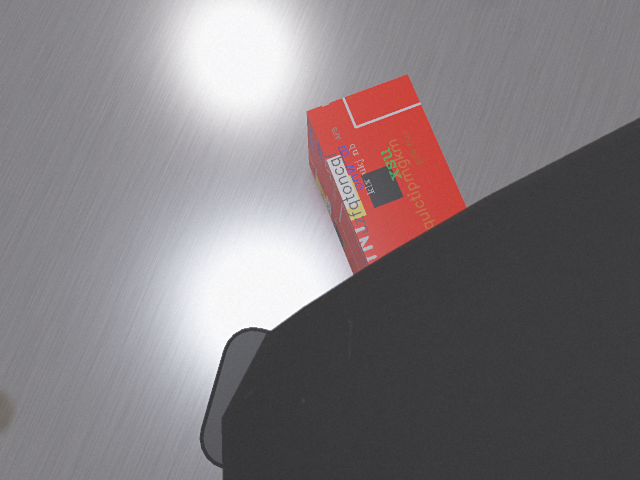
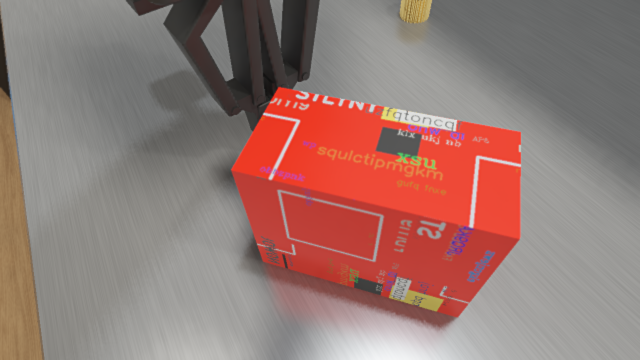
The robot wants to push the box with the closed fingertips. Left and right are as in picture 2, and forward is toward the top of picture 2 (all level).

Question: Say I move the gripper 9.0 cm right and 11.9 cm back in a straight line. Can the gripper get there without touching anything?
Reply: No.
